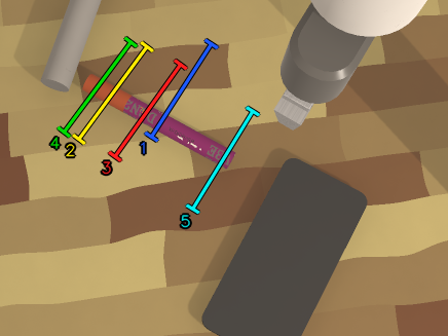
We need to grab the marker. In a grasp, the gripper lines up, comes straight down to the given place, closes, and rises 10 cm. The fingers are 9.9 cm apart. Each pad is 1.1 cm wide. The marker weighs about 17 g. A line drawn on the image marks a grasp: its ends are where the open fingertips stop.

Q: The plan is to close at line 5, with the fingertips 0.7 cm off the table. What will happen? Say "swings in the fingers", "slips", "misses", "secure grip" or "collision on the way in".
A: secure grip
